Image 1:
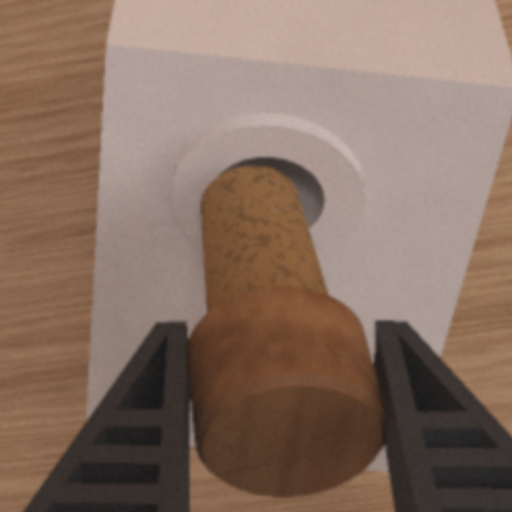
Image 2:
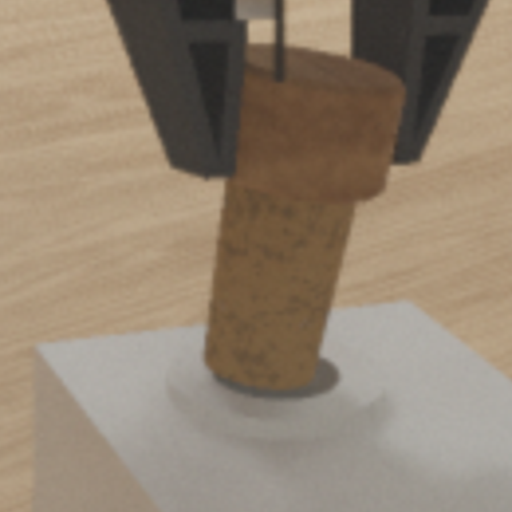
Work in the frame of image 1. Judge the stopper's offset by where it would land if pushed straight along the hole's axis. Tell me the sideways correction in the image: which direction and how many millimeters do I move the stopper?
Right, 2.7 mm
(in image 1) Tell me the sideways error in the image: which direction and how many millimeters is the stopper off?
Left, 2.7 mm
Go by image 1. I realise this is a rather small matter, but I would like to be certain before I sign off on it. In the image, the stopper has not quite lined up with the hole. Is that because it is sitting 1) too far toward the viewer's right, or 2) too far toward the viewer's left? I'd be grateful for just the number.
2
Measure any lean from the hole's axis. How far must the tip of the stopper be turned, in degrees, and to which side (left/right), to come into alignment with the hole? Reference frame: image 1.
8.0 degrees, right
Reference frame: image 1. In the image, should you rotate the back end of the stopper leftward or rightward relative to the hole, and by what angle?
Leftward, 8.0°
